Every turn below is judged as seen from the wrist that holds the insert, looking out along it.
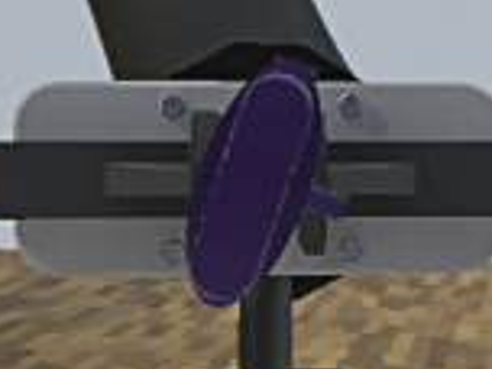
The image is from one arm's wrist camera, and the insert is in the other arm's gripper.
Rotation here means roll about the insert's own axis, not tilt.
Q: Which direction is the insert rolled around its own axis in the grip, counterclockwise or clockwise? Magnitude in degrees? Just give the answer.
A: 19.2 deg counterclockwise
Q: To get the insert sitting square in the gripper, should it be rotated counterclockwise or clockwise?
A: clockwise
